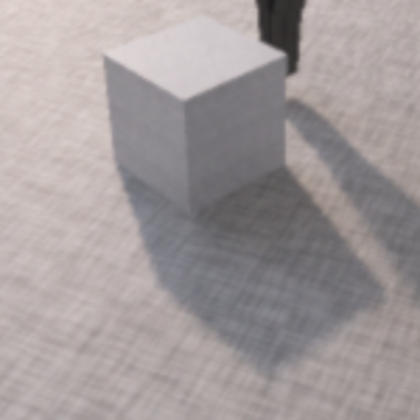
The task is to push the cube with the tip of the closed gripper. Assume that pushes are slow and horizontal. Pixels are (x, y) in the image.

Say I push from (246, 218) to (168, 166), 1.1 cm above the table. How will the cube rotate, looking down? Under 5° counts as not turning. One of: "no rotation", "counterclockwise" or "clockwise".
clockwise
